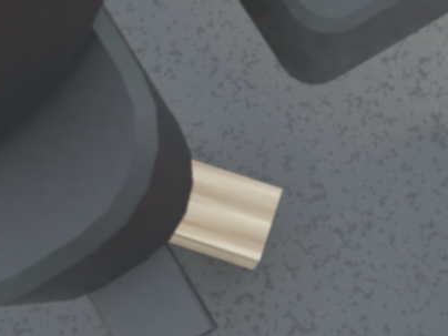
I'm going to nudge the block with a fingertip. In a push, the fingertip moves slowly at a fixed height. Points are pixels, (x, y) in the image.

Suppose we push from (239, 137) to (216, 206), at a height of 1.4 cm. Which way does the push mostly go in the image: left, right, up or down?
down

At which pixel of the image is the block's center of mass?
(212, 213)

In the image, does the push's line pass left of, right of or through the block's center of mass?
Through it

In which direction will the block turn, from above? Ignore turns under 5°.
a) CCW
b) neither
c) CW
b
